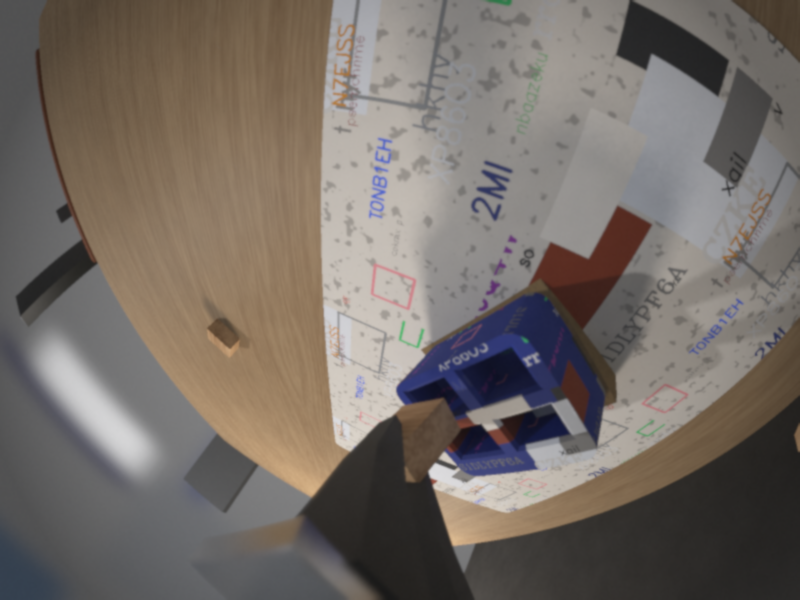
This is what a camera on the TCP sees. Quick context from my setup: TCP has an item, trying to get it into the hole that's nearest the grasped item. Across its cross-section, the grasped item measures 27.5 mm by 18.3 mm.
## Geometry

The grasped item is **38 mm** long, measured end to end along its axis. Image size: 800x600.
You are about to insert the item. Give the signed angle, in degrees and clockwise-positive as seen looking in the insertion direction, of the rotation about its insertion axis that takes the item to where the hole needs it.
-8°
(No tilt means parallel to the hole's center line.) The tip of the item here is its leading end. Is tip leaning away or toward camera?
away
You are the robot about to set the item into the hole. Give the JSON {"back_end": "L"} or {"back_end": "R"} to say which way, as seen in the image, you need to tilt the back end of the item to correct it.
{"back_end": "R"}
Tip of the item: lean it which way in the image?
Left
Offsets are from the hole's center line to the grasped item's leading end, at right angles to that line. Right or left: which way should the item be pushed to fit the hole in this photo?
It should be pushed to the left.
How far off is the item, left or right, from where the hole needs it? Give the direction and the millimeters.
3.1 mm right
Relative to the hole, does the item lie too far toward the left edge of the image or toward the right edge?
It lies too far toward the right edge.
